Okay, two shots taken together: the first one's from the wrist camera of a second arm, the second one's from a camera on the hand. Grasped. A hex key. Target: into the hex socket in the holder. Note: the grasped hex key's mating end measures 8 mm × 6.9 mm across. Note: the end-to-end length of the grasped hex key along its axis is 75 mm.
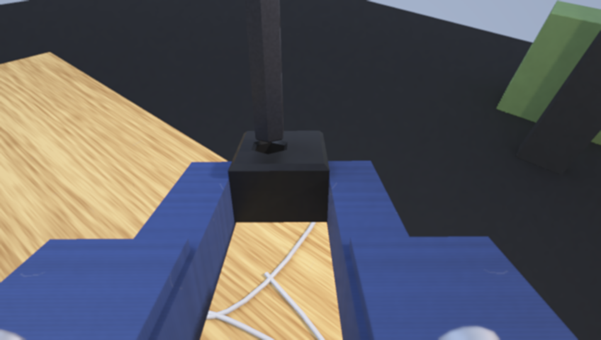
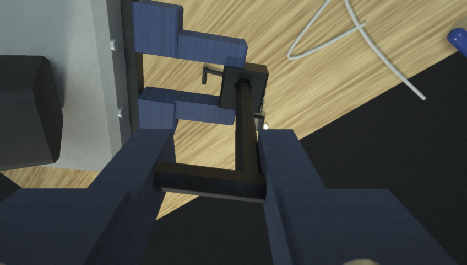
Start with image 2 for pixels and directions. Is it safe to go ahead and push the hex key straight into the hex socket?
Yes. It's lined up and straight, so slide it straight in.
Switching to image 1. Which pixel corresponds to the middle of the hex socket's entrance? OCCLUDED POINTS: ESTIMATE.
[269, 145]
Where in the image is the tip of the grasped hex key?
[269, 137]
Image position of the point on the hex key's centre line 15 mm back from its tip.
[266, 77]
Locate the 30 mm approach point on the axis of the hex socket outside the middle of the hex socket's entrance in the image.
[262, 17]
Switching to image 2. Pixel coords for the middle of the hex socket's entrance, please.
[243, 87]
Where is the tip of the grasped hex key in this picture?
[243, 88]
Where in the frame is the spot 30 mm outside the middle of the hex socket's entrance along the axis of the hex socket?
[244, 113]
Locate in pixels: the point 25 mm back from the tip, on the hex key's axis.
[244, 110]
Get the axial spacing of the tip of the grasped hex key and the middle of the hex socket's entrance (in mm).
2.4
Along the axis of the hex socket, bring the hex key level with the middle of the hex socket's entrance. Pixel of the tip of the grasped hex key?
[243, 87]
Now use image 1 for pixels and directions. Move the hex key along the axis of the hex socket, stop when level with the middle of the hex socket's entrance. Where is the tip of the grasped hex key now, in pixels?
[270, 145]
